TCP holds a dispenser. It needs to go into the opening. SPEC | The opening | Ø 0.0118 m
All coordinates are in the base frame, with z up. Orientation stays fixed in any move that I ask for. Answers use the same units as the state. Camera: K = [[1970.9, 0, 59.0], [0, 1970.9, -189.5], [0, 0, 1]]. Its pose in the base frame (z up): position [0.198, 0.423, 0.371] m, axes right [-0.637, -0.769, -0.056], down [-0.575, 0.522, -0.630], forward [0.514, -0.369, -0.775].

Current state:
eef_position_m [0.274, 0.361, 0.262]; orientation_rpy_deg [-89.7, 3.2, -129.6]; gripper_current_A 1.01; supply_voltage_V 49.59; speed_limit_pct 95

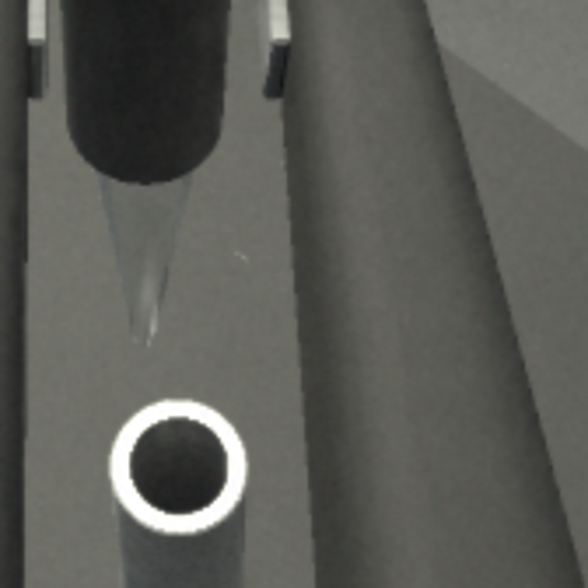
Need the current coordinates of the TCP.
[0.274, 0.361, 0.262]
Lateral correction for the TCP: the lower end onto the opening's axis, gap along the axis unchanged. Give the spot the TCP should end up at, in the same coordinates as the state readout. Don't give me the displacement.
[0.267, 0.363, 0.262]
